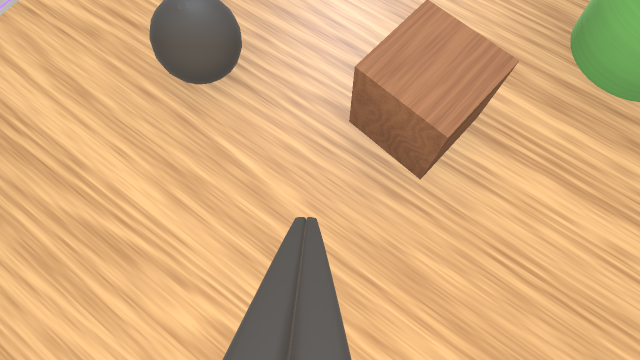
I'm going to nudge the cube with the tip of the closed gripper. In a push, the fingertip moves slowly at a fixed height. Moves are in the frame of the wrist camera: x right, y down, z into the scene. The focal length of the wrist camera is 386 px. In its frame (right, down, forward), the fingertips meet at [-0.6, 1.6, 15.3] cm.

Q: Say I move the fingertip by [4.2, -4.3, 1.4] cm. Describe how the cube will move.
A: It slides along with almost no turn.
